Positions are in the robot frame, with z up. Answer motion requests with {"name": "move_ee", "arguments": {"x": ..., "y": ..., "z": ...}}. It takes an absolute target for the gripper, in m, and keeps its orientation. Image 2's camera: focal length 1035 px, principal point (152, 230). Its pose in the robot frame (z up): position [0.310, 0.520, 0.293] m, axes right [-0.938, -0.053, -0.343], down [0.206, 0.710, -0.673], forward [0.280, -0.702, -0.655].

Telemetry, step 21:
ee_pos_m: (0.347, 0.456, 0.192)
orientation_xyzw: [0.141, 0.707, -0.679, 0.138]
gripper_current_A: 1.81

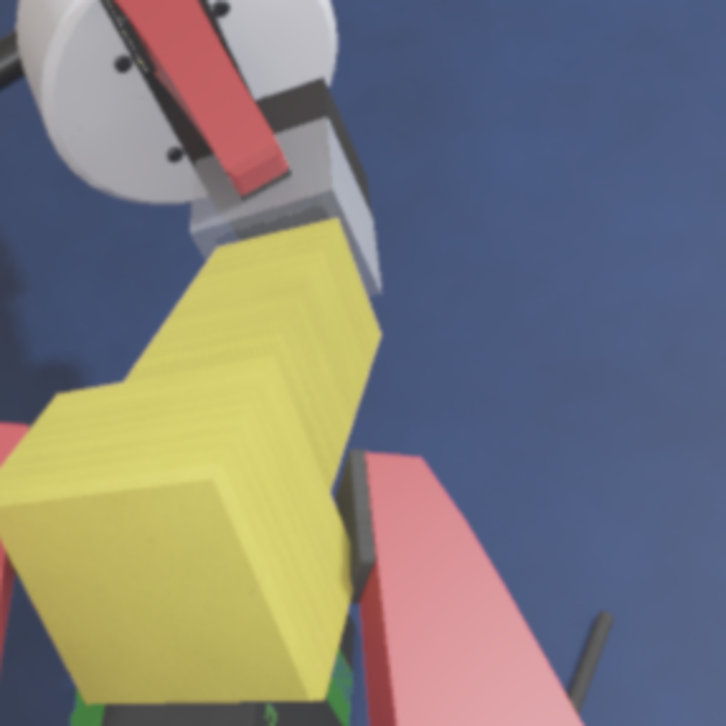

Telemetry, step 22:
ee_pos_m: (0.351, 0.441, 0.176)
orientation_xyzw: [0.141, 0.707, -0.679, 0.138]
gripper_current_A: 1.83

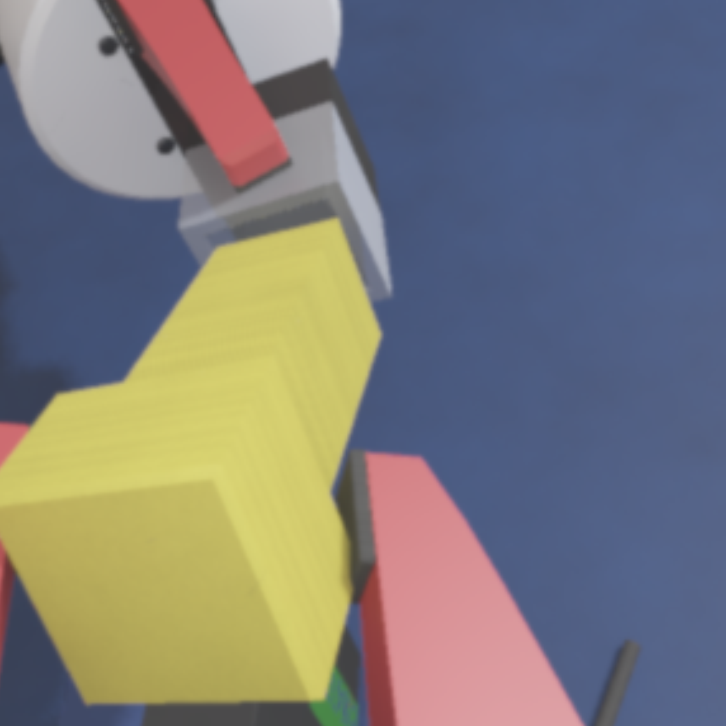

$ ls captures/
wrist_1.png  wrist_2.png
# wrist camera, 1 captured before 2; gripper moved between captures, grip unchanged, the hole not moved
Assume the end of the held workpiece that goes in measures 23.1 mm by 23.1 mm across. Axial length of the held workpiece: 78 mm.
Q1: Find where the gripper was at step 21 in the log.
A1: (0.347, 0.456, 0.192)
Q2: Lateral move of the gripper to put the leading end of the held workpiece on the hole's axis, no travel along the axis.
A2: {"name": "move_ee", "arguments": {"x": 0.354, "y": 0.441, "z": 0.173}}
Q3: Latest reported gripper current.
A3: 1.83 A
